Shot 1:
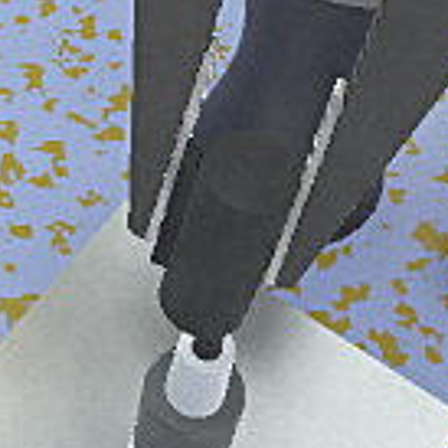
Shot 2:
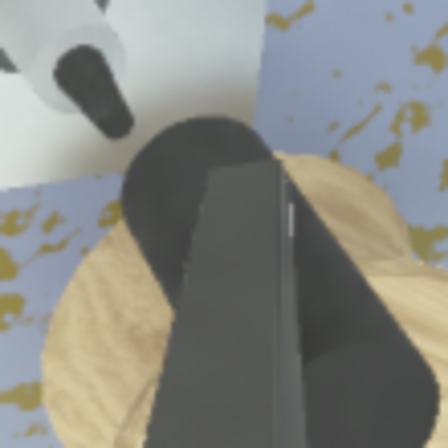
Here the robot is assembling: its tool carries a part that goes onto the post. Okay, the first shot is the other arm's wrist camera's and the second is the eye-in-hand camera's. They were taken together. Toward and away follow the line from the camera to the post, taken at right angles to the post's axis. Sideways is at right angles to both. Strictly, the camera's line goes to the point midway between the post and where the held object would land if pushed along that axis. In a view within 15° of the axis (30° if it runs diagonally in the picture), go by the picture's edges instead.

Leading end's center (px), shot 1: (202, 299)
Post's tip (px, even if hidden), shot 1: (215, 316)
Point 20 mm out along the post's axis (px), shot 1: (235, 244)
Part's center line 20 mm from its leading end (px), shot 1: (233, 220)
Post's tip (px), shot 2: (117, 124)
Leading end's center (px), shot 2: (196, 185)
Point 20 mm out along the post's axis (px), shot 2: (211, 261)
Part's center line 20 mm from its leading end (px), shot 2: (288, 329)
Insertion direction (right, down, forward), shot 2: [-0.40, -0.41, 0.82]
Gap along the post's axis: 0.009 m
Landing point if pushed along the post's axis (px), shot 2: (157, 131)
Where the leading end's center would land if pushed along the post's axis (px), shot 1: (195, 329)

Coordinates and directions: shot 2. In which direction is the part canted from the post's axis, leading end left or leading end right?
Right

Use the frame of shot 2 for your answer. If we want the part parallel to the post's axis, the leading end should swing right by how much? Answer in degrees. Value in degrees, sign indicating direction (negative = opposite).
-2

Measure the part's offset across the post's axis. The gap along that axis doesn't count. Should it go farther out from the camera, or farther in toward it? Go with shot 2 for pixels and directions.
Farther in toward the camera, 3 mm.

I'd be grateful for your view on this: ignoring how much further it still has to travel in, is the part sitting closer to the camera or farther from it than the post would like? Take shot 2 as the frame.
farther

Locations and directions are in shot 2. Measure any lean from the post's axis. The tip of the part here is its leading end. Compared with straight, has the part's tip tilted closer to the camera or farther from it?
Farther from the camera.

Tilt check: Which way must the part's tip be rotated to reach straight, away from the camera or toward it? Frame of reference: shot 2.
The tip must be rotated 4° toward the camera.

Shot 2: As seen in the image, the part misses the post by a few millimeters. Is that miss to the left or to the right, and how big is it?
To the right, 2 mm

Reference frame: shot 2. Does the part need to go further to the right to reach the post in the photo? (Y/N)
N

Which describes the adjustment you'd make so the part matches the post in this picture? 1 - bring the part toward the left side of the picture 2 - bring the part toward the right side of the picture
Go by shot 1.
2

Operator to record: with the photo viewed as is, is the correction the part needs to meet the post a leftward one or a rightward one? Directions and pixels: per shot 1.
Rightward

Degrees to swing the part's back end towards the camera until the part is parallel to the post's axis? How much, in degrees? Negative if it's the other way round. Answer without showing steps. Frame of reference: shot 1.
3

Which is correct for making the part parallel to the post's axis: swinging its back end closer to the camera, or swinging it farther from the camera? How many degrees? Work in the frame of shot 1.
3 degrees closer

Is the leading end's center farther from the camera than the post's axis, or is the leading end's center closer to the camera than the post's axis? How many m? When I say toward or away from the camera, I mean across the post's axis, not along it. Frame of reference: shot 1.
0.003 m closer

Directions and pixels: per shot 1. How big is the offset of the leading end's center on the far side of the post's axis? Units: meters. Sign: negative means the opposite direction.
-0.003
